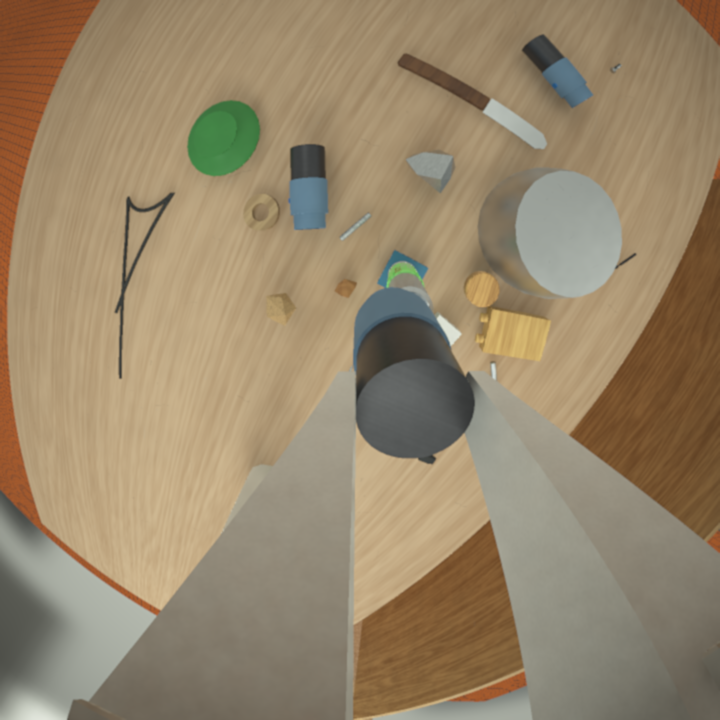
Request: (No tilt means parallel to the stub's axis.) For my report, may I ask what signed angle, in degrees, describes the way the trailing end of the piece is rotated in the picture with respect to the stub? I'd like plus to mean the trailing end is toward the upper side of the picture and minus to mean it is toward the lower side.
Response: -5°
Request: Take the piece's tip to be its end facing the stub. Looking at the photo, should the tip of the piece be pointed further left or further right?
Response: It should be pointed further right.
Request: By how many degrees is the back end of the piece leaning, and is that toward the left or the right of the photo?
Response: 6°, toward the right.
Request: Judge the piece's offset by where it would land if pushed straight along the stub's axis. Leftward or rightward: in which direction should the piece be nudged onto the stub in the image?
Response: Rightward
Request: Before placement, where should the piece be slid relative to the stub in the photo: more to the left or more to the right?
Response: It should be slid more to the right.
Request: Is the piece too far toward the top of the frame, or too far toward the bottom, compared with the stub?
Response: Too far toward the bottom
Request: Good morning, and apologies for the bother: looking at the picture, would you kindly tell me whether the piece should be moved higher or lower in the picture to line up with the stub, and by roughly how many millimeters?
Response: Higher, by 0.8 mm
